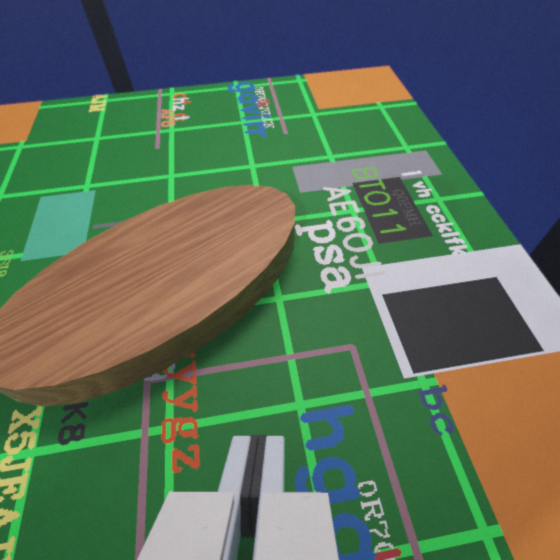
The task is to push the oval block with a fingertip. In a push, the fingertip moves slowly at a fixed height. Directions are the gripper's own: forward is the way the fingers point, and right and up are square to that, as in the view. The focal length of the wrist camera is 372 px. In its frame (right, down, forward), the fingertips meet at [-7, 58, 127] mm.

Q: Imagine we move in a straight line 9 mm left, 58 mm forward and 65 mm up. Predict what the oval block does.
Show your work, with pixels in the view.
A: The push goes from [259, 450] to [248, 255].
In the view, it goes mostly up.
The center of mass is at [161, 280]. Projected to the push's height, it's at [159, 275].
The push's line passes right of the center of mass.
Pushing up, right of the center of mass, turns it counterclockwise.
Answer: It slides, and turns counterclockwise by about 20° (seen from above).
